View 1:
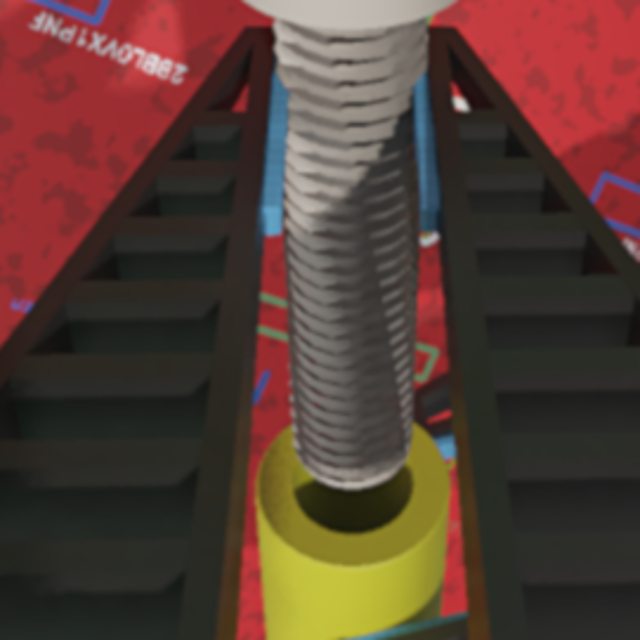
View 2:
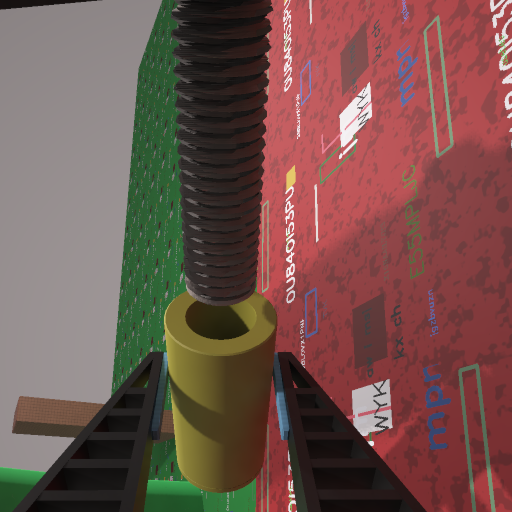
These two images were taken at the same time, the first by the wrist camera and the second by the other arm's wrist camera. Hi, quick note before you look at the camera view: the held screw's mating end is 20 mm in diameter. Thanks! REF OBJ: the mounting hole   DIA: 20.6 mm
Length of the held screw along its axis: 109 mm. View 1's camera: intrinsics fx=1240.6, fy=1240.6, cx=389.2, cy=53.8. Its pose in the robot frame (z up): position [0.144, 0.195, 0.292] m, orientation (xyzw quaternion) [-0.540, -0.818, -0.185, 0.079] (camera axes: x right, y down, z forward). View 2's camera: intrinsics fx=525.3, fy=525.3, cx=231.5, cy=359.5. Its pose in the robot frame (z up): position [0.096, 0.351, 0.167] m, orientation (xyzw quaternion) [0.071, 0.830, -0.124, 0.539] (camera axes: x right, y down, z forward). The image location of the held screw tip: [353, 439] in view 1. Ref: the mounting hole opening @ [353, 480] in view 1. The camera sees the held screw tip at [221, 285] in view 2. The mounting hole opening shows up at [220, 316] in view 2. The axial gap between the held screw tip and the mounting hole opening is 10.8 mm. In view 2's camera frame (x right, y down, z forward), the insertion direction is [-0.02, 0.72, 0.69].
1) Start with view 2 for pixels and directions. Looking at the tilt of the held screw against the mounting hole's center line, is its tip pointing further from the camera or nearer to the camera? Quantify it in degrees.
0 degrees
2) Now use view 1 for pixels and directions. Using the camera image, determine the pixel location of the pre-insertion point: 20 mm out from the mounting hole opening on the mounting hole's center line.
[352, 402]
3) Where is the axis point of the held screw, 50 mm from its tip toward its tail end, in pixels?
[351, 210]
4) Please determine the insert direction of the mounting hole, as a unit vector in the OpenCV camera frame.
[-0.01, 0.82, 0.57]
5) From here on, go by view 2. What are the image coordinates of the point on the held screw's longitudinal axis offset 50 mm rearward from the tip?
[221, 89]
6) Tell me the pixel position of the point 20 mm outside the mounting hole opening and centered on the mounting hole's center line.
[221, 256]
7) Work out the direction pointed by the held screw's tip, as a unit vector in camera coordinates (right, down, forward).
[-0.02, 0.72, 0.69]
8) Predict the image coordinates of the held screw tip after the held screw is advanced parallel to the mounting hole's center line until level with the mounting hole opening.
[220, 316]
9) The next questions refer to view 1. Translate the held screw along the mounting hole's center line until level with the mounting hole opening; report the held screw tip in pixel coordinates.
[353, 480]
